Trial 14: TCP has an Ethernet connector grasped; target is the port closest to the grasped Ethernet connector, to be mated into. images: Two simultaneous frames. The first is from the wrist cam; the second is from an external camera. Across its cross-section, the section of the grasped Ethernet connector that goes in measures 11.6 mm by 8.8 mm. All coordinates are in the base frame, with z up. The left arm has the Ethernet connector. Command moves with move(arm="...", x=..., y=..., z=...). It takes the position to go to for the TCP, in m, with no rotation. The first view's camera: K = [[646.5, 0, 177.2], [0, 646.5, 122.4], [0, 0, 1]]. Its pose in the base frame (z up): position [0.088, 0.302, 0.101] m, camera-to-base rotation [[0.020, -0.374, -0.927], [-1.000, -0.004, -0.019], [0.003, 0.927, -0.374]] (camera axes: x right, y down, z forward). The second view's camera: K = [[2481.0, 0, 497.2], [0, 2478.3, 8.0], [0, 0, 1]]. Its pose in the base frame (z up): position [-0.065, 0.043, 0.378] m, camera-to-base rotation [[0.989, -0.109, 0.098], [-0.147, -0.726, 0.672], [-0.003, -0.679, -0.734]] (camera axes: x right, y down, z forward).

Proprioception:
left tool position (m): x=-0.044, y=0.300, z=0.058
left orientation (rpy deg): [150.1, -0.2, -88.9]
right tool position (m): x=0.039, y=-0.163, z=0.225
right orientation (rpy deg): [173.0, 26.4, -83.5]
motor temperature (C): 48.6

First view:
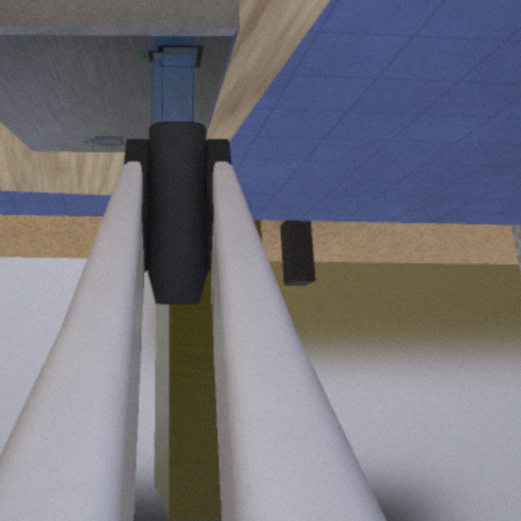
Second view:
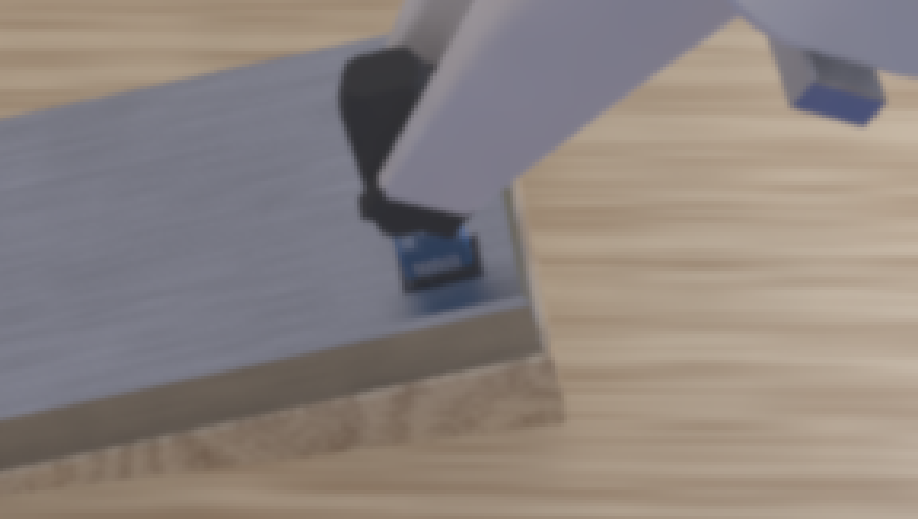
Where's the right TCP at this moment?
x=0.039, y=-0.163, z=0.225

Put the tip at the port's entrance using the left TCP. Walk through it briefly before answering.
Now at x=-0.044, y=0.300, z=0.058
Move by x=0.001, y=-0.001, z=-0.001
x: -0.044 + 0.001 = -0.043
y: 0.300 - 0.001 = 0.299
z: 0.058 - 0.001 = 0.057
Answer: move(arm="left", x=-0.043, y=0.299, z=0.057)

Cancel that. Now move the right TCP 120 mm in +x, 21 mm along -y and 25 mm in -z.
move(arm="right", x=0.159, y=-0.184, z=0.200)
